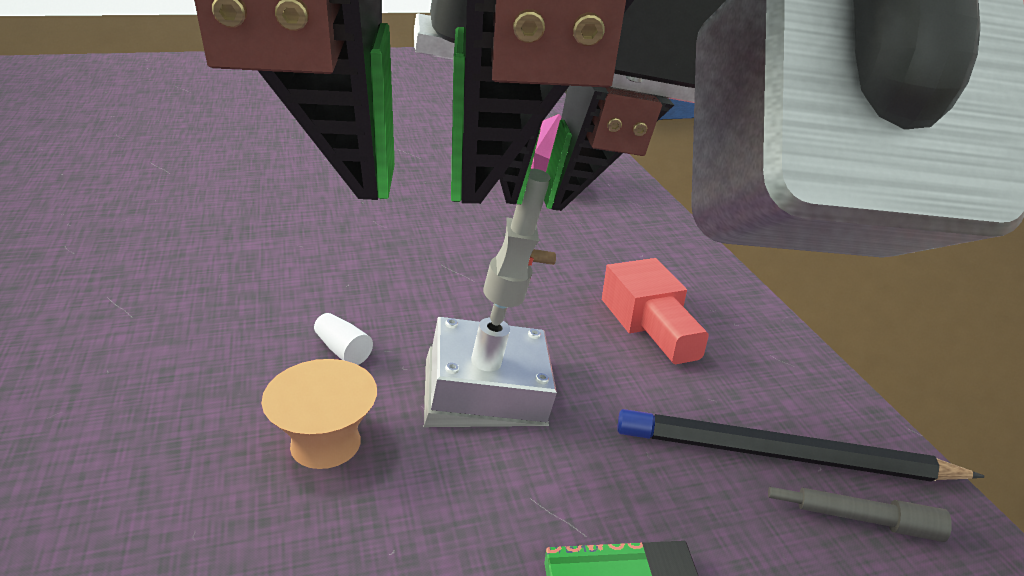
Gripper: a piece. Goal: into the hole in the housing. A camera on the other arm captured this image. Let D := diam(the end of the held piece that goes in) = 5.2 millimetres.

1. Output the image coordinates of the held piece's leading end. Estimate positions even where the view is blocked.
[495, 322]
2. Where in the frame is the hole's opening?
[494, 326]
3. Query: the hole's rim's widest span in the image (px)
16 px
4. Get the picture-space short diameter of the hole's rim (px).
9 px
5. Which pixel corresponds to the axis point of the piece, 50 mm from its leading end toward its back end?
[527, 212]
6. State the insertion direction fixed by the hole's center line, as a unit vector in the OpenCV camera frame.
[-0.20, 0.83, 0.52]
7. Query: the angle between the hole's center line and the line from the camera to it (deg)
55°
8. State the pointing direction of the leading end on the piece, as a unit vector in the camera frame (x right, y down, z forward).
[-0.22, 0.78, 0.59]
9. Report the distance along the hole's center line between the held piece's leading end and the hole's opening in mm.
2 mm
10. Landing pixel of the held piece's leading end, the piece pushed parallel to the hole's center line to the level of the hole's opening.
[494, 326]
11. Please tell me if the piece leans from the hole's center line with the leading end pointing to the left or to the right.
left
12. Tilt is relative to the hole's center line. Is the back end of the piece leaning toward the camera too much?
Yes
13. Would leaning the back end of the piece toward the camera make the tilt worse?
Yes
